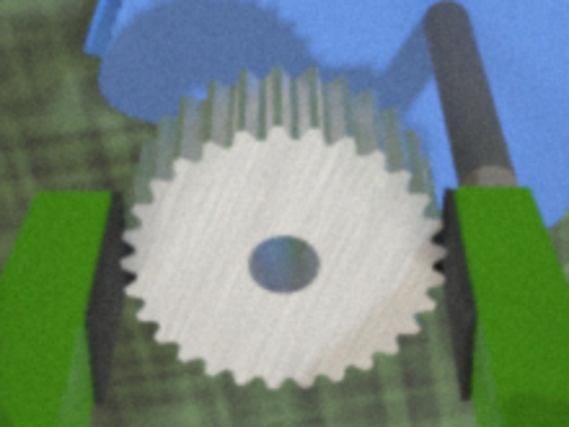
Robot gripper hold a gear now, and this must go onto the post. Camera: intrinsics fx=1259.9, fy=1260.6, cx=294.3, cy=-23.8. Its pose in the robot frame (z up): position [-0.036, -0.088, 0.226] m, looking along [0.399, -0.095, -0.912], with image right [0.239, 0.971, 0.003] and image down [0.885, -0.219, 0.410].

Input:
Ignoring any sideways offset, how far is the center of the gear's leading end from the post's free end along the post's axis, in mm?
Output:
8.7 mm
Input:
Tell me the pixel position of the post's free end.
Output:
(489, 190)
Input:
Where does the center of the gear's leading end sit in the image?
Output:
(283, 196)
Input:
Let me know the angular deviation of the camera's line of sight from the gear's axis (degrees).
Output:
36°
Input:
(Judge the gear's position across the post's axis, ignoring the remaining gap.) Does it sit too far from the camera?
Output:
No.
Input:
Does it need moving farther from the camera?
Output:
Yes.
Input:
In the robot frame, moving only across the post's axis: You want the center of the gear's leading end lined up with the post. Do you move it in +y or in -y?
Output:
+y
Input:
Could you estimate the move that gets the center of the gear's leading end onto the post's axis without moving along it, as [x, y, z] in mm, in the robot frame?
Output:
[11.0, 23.1, 0.0]
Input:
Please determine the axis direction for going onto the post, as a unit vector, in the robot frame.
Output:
[0.00, 0.00, -1.00]
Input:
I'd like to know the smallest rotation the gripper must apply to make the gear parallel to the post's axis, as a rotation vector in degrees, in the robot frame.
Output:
[0, -2, 0]
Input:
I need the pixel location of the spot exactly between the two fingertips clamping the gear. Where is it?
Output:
(283, 230)
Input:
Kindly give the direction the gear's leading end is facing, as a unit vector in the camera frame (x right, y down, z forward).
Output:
[-0.01, -0.43, 0.90]
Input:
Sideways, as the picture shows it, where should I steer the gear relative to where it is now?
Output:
Further right
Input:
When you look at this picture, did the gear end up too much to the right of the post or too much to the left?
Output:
left
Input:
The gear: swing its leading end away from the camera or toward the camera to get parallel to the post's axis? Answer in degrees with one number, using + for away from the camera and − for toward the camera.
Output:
2
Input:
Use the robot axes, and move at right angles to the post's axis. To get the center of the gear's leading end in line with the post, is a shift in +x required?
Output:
Yes
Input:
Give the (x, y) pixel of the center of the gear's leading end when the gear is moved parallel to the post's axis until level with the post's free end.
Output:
(283, 155)
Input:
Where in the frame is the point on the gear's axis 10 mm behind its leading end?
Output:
(284, 251)
